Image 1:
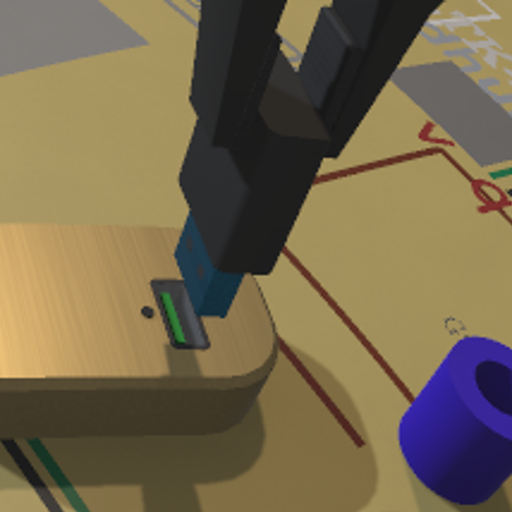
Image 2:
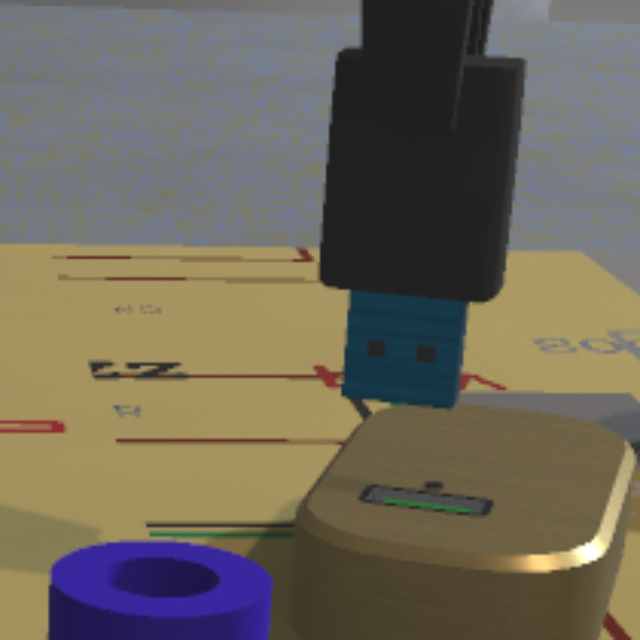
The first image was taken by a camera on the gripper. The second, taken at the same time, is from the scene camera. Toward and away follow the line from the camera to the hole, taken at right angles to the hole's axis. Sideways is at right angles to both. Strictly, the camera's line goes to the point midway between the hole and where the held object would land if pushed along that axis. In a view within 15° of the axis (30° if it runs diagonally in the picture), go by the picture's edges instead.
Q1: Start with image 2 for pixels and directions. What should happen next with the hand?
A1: Move the grasped component 3.8 mm right and 1.8 mm to the near side. Then slide it straight in.
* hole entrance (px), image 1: [179, 313]
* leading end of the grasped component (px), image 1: [199, 285]
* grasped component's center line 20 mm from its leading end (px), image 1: [240, 181]
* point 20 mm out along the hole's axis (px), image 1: [217, 218]
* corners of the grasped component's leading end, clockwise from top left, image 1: [172, 254], [201, 255], [226, 318], [196, 318]
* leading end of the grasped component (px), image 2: [399, 398]
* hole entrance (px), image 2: [426, 500]
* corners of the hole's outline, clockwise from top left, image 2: [373, 487], [486, 501], [480, 514], [365, 500]
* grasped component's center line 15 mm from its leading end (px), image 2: [412, 259]
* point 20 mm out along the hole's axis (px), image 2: [444, 317]
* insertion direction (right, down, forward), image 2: [-0.03, 0.92, 0.39]
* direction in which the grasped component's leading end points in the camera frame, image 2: [-0.03, 0.92, 0.39]
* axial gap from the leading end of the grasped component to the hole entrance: 10.5 mm
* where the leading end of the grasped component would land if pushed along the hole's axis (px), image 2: [391, 493]
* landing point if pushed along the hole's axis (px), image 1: [179, 333]

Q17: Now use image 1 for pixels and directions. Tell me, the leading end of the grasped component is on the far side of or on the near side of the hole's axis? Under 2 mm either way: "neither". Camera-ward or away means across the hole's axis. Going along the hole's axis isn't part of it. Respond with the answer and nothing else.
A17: near side
